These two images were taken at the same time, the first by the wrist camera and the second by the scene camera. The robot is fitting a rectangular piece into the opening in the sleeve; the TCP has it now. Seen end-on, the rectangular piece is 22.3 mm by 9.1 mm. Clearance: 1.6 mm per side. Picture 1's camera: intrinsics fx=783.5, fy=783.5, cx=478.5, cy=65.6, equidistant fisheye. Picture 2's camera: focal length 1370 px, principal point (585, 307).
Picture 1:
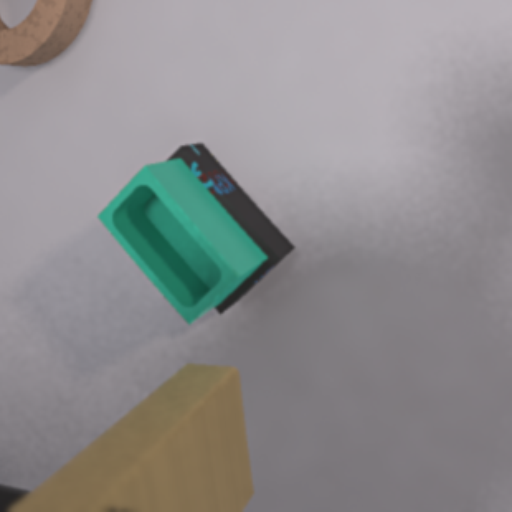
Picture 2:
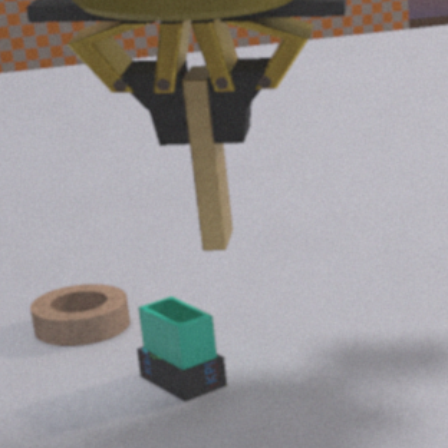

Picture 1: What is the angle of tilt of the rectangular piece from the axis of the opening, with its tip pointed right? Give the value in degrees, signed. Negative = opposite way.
0.4
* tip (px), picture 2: (218, 240)
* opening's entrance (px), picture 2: (175, 310)
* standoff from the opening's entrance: 38.3 mm
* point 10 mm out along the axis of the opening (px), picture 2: (172, 288)
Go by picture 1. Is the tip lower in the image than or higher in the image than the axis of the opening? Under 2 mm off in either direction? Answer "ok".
lower
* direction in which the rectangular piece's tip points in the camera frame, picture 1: [0.03, 0.03, 1.00]
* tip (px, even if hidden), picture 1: (219, 431)
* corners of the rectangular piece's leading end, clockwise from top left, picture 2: (211, 231), (232, 230), (225, 250), (203, 251)
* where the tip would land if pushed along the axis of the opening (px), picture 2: (227, 330)
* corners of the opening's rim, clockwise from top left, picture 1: (143, 179), (226, 275), (187, 312), (107, 217)
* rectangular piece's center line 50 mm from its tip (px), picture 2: (203, 115)
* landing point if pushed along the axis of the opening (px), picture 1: (284, 355)
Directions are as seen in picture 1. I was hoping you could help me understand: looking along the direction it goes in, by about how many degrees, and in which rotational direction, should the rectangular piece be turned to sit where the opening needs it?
41.7° counterclockwise
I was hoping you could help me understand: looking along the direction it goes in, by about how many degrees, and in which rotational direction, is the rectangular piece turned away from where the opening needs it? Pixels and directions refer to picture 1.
41.7° clockwise
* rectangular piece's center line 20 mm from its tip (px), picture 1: (169, 489)
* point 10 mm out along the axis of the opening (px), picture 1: (143, 255)
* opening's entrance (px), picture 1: (165, 246)
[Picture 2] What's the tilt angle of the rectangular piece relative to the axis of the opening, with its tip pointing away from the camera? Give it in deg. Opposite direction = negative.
0.2
